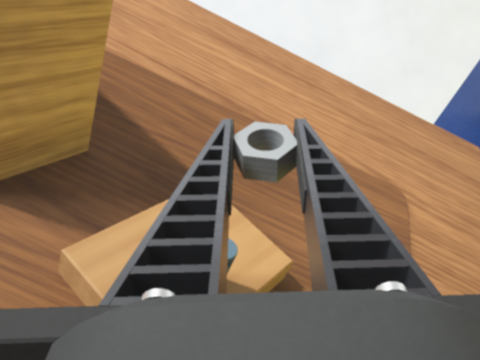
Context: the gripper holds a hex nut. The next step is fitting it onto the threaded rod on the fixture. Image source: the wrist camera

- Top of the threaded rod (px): [224, 247]
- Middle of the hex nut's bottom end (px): [265, 163]
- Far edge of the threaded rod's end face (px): [229, 237]
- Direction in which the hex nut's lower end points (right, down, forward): [-0.03, 0.78, 0.62]
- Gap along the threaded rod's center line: 39 mm
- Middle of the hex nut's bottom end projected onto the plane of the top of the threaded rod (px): [224, 248]
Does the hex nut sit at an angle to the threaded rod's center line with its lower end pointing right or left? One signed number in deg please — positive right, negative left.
18.9
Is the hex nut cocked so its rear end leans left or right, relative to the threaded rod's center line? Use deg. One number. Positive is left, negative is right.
18.9
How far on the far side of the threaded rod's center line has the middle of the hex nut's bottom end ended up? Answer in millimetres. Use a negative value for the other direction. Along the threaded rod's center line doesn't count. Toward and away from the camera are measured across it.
-1
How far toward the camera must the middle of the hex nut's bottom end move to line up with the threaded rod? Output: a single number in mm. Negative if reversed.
-1
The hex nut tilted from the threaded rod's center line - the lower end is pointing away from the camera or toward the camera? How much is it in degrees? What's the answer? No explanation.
7.1° away
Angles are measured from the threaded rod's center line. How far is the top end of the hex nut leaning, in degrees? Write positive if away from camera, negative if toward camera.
-7.1°
